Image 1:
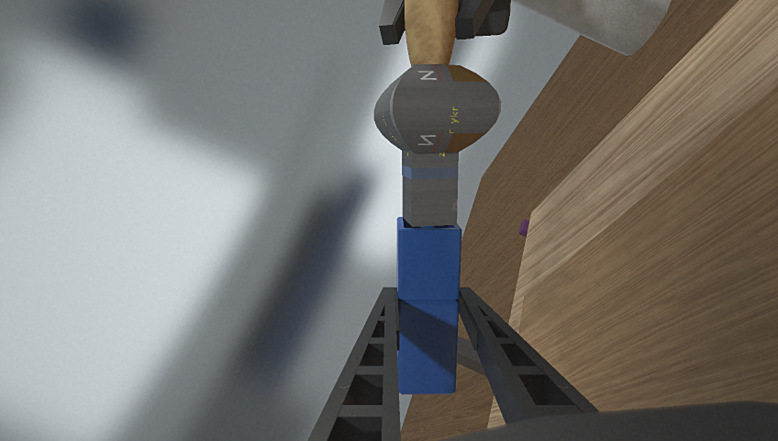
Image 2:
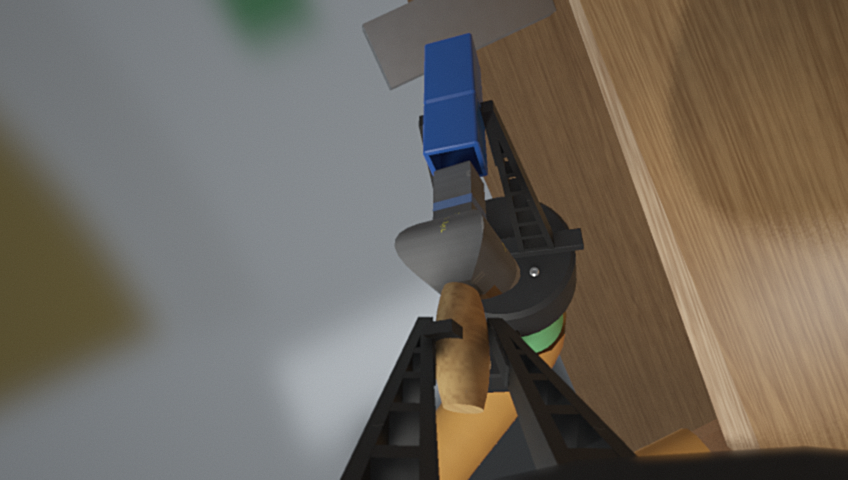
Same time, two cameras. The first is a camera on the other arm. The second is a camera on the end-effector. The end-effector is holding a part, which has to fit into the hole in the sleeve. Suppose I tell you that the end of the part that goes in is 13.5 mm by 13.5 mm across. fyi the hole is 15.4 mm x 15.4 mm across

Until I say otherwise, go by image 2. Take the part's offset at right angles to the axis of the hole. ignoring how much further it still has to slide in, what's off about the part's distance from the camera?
it's too far

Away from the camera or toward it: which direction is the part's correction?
Toward the camera.

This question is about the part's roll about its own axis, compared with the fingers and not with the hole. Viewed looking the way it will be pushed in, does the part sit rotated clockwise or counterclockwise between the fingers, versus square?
counterclockwise

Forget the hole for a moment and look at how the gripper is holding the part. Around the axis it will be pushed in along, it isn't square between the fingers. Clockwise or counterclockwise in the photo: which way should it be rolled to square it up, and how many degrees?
clockwise, 28 degrees

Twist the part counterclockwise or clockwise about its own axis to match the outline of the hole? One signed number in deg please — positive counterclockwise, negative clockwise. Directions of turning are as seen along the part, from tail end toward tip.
-10

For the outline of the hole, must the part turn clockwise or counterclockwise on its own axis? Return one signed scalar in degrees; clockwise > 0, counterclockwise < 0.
10

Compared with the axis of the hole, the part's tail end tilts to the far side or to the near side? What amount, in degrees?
1° to the near side

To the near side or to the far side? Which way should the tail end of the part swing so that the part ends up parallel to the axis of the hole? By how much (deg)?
1° to the far side
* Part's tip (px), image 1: (428, 221)
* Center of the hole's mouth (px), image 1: (427, 222)
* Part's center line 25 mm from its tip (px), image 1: (429, 137)
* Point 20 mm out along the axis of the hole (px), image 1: (428, 158)
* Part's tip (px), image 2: (459, 176)
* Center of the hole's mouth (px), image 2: (456, 165)
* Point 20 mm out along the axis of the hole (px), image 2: (458, 214)
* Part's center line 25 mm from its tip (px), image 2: (460, 238)
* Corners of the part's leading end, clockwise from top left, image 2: (434, 171), (469, 160), (482, 181), (450, 190)
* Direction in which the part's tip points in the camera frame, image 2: [0.02, -0.87, 0.49]
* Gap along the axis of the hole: 1.4 mm
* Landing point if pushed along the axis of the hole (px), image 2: (459, 173)
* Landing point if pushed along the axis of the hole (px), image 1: (428, 225)
